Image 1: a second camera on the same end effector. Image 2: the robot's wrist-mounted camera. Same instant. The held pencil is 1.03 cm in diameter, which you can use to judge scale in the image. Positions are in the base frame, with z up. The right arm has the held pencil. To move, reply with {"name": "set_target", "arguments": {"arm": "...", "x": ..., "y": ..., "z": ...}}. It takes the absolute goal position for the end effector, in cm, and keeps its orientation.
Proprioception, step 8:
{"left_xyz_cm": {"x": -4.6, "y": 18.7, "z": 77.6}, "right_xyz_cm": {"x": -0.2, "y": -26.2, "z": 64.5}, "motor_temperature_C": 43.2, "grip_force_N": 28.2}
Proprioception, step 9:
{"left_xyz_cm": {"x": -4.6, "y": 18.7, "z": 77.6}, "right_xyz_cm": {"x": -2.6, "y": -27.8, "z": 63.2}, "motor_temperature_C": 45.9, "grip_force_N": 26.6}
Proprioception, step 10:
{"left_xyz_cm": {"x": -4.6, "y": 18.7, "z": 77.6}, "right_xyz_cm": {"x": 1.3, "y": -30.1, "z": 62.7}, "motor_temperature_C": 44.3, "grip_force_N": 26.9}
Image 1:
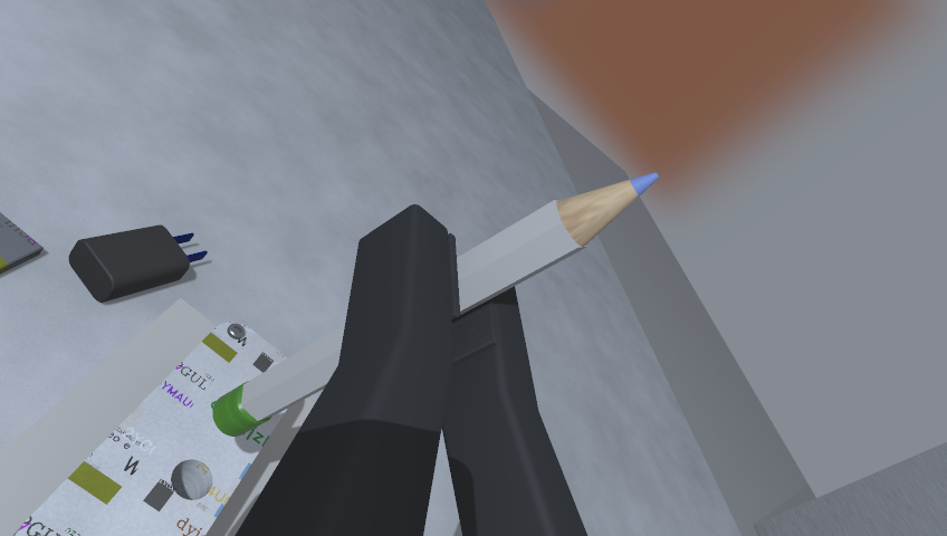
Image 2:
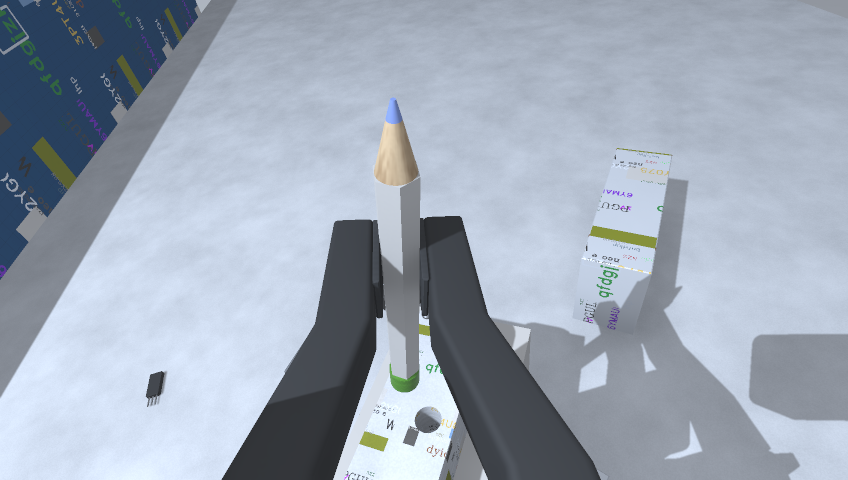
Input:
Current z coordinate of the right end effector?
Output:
62.7 cm

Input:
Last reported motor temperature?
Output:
44.3 C

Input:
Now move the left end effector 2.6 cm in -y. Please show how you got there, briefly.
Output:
Now at {"x": -4.6, "y": 18.7, "z": 77.6}
Move by {"x": 0.0, "y": -2.6, "z": 0.0}
x: -4.6 + 0.0 = -4.6
y: 18.7 - 2.6 = 16.1
z: 77.6 + 0.0 = 77.6
So: {"name": "set_target", "arguments": {"arm": "left", "x": -4.6, "y": 16.1, "z": 77.6}}

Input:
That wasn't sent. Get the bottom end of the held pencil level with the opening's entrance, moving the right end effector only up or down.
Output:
{"name": "set_target", "arguments": {"arm": "right", "x": 1.3, "y": -30.1, "z": 60.0}}
